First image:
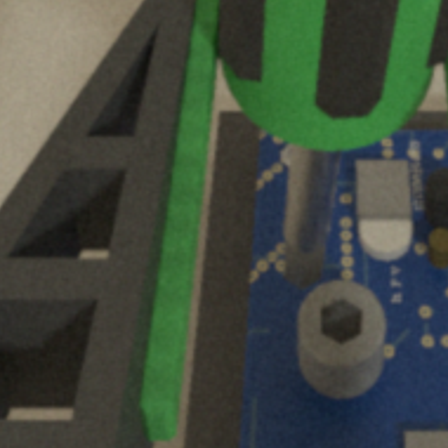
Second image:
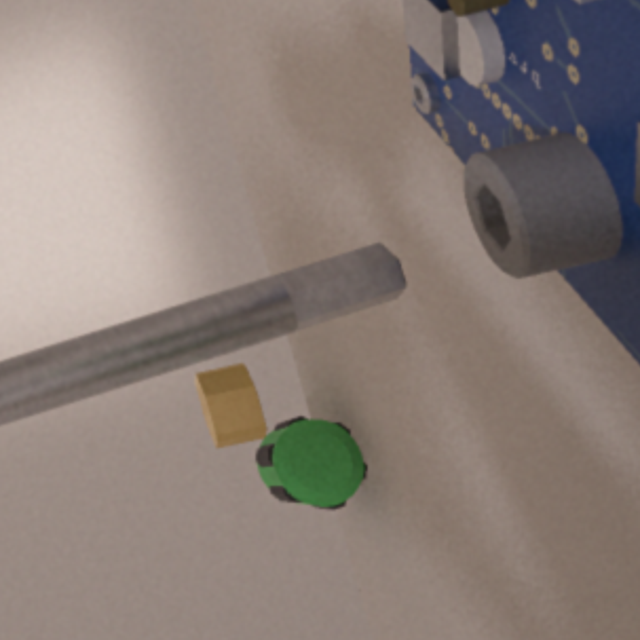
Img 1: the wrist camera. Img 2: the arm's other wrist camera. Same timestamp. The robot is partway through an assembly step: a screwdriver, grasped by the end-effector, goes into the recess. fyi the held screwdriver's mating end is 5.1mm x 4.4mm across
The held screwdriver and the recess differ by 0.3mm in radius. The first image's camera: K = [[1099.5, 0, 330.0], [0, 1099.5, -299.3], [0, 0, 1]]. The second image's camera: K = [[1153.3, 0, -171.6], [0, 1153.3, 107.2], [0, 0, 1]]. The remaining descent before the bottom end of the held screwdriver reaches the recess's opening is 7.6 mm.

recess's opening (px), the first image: [341, 320]
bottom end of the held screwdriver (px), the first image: [302, 268]
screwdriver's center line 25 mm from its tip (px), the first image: [314, 165]
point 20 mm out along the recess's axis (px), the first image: [342, 214]
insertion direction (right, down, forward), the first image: [0.00, 0.87, 0.50]
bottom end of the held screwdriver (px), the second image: [391, 269]
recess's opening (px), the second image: [491, 216]
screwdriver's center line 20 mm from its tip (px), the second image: [171, 339]
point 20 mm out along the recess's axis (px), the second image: [244, 275]
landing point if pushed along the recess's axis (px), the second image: [483, 248]
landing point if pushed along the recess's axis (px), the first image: [303, 306]
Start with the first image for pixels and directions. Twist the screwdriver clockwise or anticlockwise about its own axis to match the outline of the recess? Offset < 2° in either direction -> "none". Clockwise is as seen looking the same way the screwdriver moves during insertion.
none
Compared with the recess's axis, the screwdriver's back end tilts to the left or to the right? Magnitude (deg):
4° right
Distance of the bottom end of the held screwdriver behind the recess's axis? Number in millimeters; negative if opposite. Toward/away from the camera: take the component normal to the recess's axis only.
1.8
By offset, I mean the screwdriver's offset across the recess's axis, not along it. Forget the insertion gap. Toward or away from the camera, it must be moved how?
Toward the camera
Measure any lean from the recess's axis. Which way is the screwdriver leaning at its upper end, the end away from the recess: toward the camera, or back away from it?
Toward the camera
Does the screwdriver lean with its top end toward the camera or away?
toward
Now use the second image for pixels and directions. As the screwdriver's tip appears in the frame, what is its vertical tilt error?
Tip tilted up
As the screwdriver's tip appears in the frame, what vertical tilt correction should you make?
Tip tilted down
